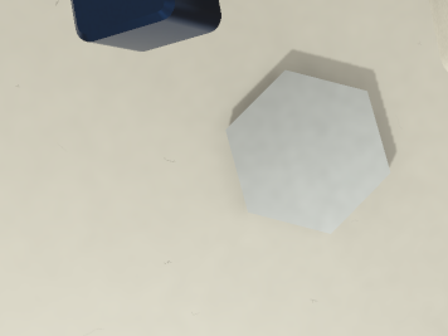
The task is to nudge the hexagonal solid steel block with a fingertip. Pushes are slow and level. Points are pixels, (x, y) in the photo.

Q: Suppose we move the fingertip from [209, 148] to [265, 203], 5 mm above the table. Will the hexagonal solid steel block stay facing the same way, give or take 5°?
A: No
